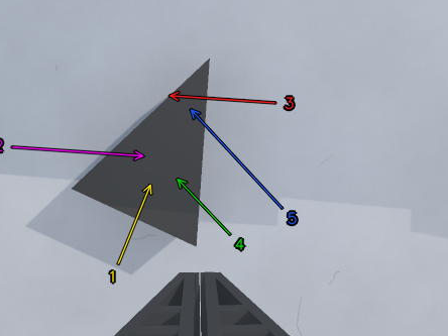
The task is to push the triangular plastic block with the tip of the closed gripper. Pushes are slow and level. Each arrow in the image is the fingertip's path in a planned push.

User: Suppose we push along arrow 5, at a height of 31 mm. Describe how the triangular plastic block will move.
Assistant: It slides, and turns counterclockwise by about 25° (seen from above).
